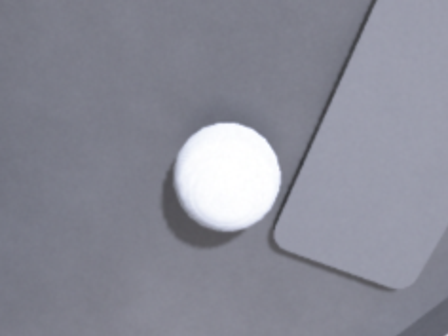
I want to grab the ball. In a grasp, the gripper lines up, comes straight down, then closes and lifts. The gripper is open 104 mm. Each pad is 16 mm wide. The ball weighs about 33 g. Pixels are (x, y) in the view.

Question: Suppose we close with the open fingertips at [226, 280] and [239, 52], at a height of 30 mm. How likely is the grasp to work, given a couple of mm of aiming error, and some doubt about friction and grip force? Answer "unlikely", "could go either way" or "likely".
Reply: could go either way
